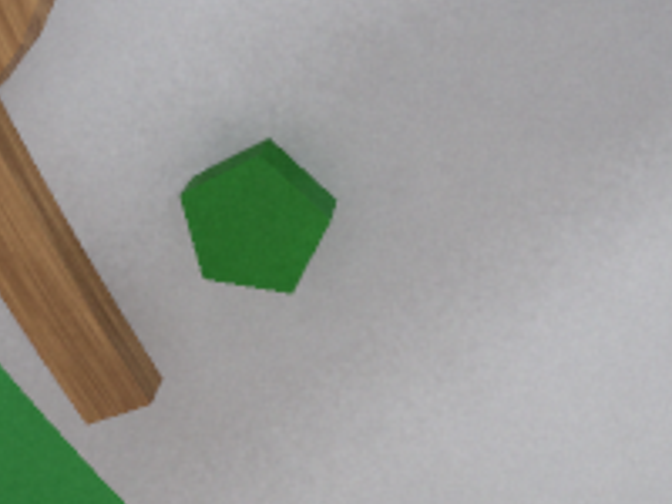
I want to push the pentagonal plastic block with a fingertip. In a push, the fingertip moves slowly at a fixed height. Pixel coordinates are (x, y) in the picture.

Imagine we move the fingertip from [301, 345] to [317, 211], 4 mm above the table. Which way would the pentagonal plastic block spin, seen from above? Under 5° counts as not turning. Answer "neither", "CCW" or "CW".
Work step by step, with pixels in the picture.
In the picture, it goes mostly up.
The center of mass is at [257, 219].
The push's line passes right of the center of mass.
Pushing up, right of the center of mass, turns it counterclockwise.
Answer: CCW
